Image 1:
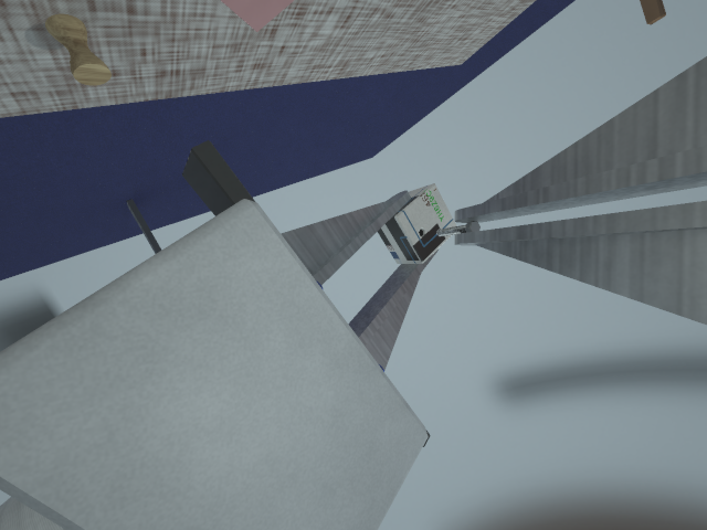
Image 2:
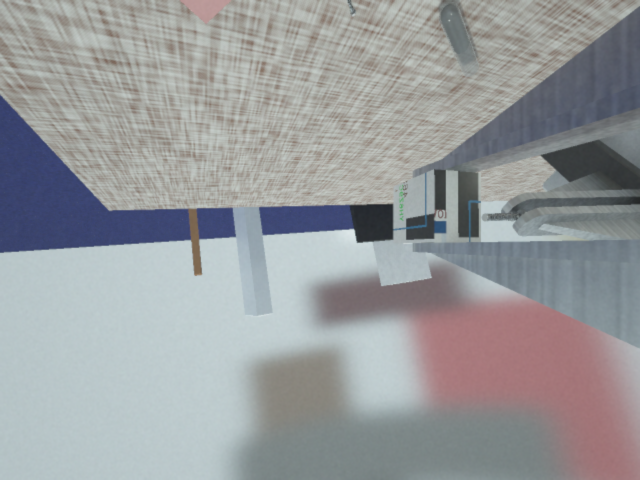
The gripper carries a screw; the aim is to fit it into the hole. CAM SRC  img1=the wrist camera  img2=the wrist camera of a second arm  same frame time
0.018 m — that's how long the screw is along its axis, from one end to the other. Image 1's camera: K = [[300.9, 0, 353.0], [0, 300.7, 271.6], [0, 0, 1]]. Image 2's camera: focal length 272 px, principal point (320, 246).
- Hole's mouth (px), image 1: (422, 232)
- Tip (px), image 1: (439, 232)
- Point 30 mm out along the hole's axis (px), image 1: (483, 224)
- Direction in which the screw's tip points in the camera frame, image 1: [-0.41, -0.02, 0.91]
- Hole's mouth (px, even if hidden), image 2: (465, 213)
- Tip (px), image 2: (484, 217)
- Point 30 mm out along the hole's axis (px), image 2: (529, 215)
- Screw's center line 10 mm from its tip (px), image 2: (506, 216)
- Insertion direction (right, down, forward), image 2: [-0.97, 0.00, -0.25]
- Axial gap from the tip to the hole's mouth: 8.7 mm
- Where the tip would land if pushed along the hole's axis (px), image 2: (465, 216)
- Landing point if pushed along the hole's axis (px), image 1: (424, 234)
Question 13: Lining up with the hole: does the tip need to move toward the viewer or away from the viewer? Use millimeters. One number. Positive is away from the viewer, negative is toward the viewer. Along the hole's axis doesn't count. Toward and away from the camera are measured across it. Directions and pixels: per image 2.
-0.1
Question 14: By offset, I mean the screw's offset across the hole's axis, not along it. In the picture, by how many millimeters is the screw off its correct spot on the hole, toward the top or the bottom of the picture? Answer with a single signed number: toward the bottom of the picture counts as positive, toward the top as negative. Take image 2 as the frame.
+1.4 mm
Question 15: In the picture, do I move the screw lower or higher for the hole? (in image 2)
Move it higher in the picture.
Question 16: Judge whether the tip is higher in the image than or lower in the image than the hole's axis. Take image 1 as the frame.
Lower
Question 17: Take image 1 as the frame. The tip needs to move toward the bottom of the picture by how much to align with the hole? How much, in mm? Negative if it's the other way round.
-1.0
